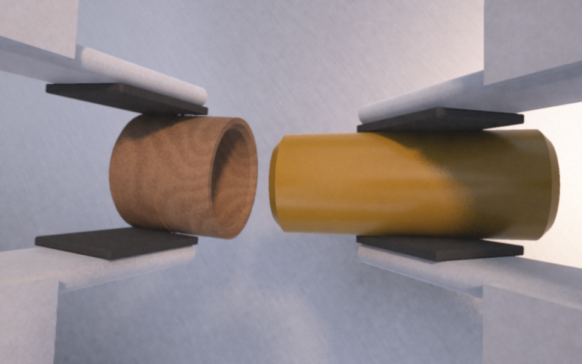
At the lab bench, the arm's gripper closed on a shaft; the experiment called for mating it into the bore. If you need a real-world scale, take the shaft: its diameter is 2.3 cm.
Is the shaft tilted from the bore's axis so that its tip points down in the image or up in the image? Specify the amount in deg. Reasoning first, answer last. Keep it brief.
Tip at (279, 183)
50 mm back along its center line: (511, 184)
If it were straight, that would be at (512, 203)
The difference has a component of 19.0 px up in the image
At about 4.85 px/mm, that's 19.0 / 4.85 = 3.9 mm
Its back end leans asin(3.9 / 50) = 4° that way, so its tip points down in the image
Answer: Down, 4 degrees

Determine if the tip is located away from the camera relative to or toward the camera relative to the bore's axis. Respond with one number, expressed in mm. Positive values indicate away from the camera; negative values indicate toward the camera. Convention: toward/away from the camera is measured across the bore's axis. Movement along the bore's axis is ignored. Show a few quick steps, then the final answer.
Tip at (279, 183), bore at (236, 178)
Gap along the axis ≈ 11.2 mm
Pushed straight in, it lands at (236, 179)
Its miss has a component of 0.0 px toward the camera
Scale that way ≈ 1.65 px/mm
Offset = 0.0 / 1.65 = 0.0 mm
Answer: 0.0
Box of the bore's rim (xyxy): [213, 128, 254, 228]
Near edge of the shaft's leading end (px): (268, 182)
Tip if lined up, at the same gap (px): (280, 182)
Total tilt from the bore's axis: 5 degrees
